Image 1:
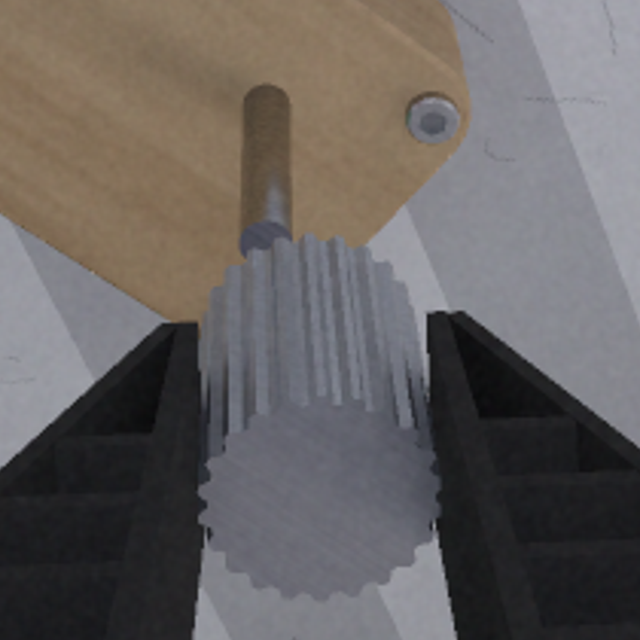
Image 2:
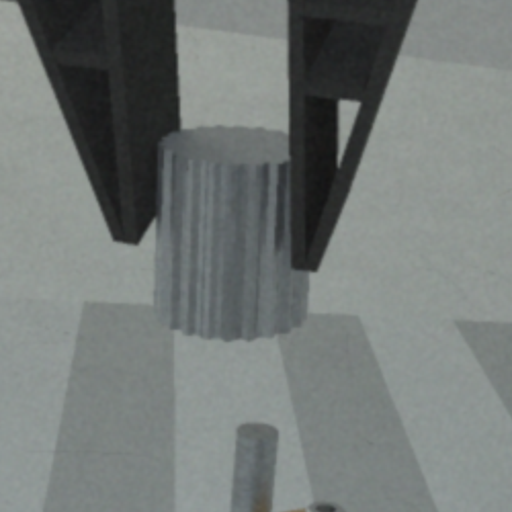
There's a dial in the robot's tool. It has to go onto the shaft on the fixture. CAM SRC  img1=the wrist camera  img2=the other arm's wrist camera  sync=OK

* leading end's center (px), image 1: [308, 326]
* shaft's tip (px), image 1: [265, 244]
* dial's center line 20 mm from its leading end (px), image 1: [320, 496]
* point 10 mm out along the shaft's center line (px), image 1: [265, 314]
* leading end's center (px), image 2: [230, 312]
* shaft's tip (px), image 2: [257, 431]
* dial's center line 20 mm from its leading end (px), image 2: [237, 147]
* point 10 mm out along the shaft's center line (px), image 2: [264, 352]
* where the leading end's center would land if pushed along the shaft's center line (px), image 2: [220, 435]
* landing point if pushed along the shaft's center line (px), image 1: [305, 215]

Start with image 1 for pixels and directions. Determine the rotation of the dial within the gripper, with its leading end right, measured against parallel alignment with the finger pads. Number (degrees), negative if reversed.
-1

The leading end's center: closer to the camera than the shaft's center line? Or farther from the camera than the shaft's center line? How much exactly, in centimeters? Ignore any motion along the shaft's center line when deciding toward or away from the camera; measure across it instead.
closer, 0.3 cm

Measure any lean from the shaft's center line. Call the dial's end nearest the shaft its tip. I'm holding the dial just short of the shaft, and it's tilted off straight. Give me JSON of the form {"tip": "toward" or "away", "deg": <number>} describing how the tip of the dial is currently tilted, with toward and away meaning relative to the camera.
{"tip": "away", "deg": 3}

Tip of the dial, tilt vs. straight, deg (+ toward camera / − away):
-3°
